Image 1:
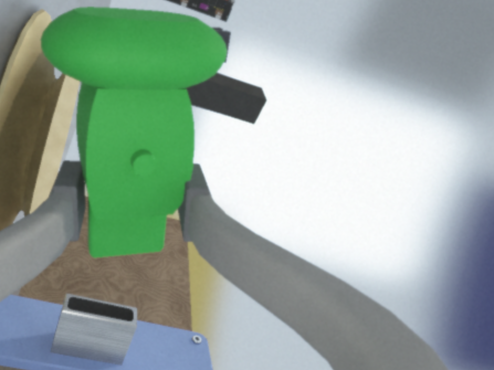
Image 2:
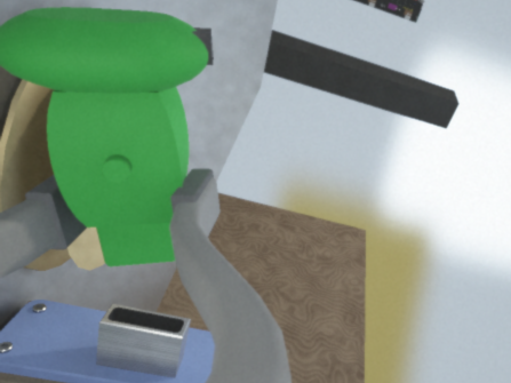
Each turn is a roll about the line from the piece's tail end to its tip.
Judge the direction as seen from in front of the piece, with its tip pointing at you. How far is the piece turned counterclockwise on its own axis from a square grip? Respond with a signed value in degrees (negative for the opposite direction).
-12

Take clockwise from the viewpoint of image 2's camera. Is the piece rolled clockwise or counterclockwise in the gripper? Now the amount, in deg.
12 degrees counterclockwise

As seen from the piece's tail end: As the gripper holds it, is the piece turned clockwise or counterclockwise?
counterclockwise
